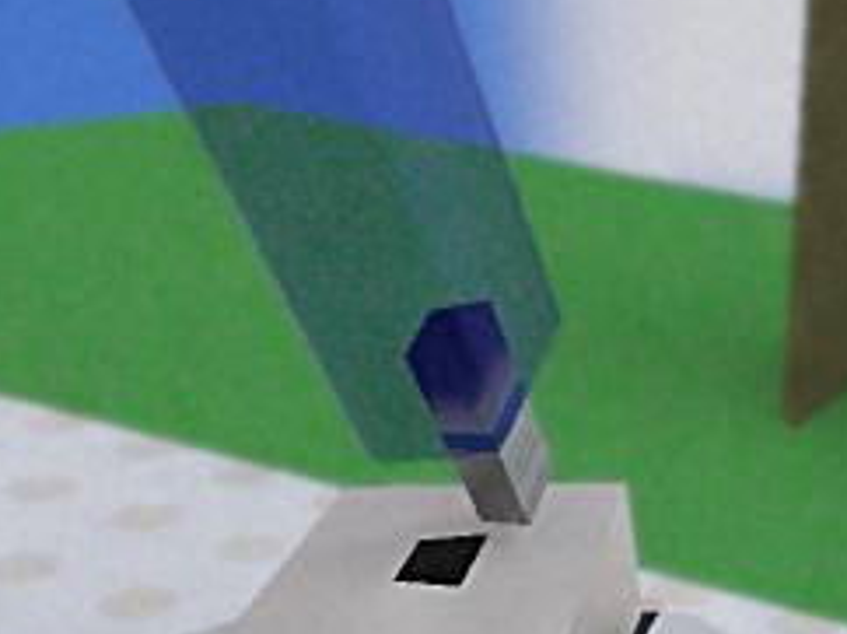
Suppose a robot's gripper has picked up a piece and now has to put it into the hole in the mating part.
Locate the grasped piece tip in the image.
(517, 497)

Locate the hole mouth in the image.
(440, 559)

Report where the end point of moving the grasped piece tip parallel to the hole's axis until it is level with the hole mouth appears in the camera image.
(521, 519)

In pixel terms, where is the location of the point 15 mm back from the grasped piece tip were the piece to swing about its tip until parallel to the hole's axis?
(464, 226)

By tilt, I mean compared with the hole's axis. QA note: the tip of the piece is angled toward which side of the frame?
Right

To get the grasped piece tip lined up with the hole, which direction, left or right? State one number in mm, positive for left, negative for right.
4.9

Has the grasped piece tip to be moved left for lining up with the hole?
yes

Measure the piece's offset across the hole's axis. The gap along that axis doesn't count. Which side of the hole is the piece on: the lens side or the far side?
the far side

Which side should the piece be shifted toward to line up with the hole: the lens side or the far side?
the lens side

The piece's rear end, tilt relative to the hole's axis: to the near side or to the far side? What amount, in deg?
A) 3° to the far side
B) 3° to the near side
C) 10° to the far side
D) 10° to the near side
D
